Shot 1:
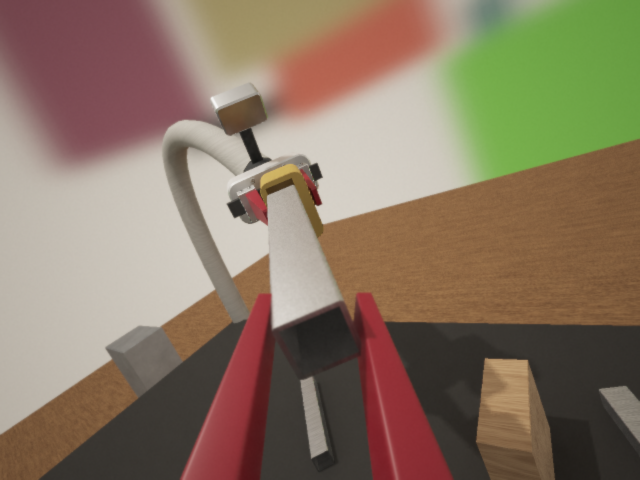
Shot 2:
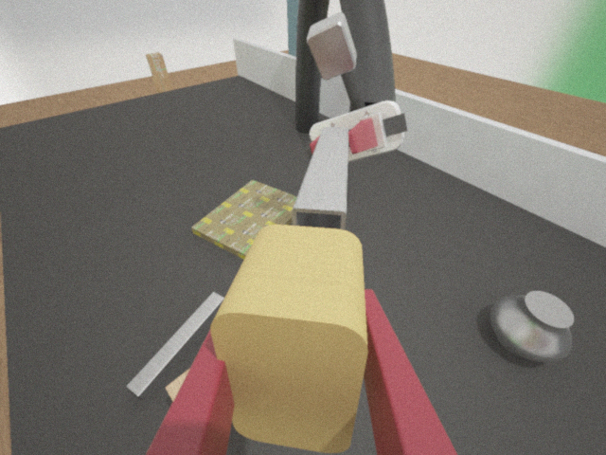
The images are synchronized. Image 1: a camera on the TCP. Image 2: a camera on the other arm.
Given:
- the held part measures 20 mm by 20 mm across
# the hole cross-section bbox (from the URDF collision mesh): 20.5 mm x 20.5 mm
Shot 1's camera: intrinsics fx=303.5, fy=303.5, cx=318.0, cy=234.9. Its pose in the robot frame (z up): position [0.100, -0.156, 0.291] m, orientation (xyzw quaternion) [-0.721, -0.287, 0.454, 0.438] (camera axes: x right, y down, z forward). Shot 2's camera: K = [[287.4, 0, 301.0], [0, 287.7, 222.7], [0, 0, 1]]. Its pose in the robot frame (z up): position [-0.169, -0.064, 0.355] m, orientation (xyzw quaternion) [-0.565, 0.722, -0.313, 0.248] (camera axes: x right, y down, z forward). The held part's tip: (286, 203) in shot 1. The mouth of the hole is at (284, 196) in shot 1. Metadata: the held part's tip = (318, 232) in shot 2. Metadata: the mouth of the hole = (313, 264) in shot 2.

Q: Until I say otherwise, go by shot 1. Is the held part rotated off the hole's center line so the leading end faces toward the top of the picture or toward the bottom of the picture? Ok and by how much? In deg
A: 0 degrees
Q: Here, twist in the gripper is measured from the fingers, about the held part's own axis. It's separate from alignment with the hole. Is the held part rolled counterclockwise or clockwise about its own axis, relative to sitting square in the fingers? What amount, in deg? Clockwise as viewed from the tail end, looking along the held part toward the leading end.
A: Counterclockwise, 21 degrees
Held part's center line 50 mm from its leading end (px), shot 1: (292, 229)
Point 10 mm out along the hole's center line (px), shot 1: (285, 199)
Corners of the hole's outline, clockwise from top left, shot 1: (265, 189), (291, 178), (302, 203), (276, 214)
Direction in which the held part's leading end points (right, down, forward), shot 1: [-0.16, -0.37, 0.92]
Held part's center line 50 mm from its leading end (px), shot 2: (327, 182)
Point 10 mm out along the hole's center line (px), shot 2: (316, 246)
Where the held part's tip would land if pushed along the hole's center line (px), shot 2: (312, 264)
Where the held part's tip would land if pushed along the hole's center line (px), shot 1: (284, 196)
